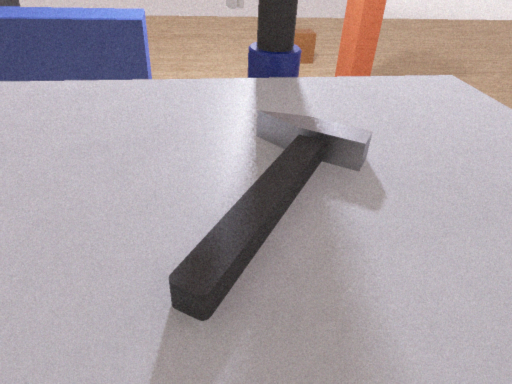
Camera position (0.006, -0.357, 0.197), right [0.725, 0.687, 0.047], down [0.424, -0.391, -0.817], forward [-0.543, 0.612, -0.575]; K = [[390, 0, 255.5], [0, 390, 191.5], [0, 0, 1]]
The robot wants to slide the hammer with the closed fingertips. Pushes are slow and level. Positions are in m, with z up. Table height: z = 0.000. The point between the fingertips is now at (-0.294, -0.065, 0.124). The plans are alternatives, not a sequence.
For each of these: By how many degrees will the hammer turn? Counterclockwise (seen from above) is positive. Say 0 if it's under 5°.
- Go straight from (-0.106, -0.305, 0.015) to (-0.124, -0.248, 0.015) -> 0
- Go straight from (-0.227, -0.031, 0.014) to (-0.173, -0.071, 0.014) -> 19
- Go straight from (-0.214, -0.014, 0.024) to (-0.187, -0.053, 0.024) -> 0
